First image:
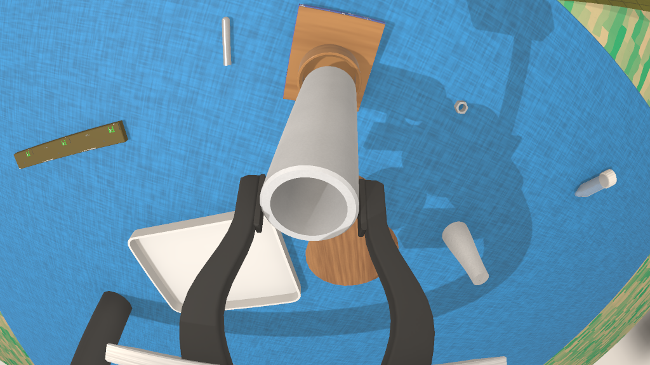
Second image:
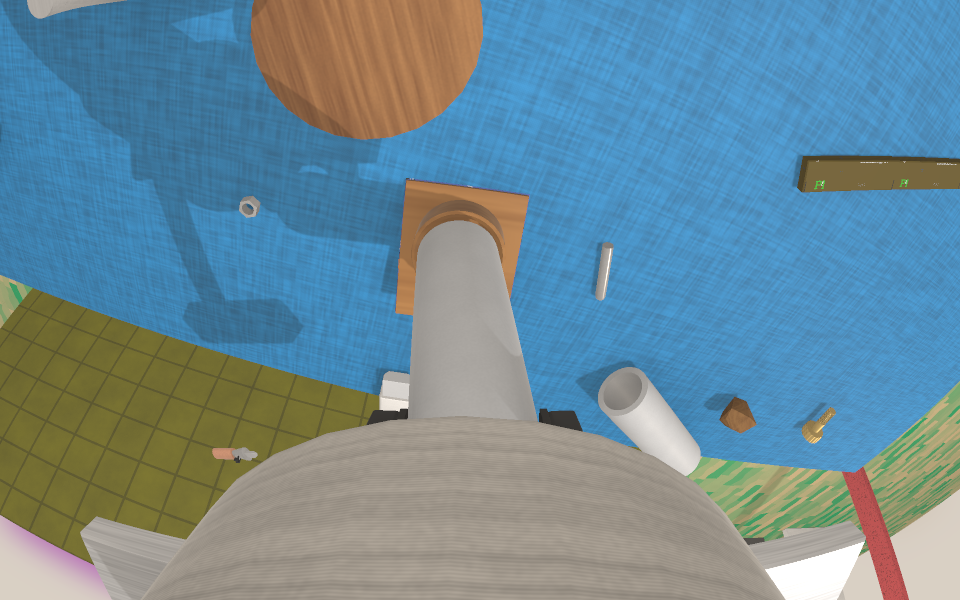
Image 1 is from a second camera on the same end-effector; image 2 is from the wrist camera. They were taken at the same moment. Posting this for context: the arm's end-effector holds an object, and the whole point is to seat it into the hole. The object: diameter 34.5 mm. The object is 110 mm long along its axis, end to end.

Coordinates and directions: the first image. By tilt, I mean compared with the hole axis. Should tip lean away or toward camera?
toward

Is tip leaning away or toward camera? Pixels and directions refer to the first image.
away

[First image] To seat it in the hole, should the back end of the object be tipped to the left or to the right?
right

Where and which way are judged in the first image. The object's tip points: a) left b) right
b

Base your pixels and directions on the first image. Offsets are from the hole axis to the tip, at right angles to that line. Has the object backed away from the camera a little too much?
Yes

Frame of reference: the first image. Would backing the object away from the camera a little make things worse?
Yes
